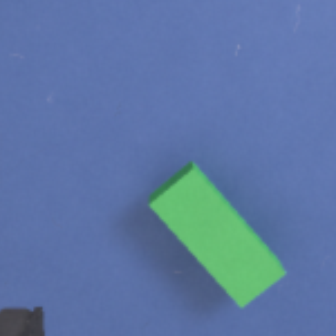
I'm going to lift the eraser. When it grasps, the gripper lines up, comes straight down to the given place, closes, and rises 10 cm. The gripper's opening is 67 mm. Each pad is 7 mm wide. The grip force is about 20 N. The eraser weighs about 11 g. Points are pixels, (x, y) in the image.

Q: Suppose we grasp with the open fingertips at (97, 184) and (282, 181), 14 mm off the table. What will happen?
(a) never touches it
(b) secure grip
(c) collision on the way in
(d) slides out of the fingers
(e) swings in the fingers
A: a
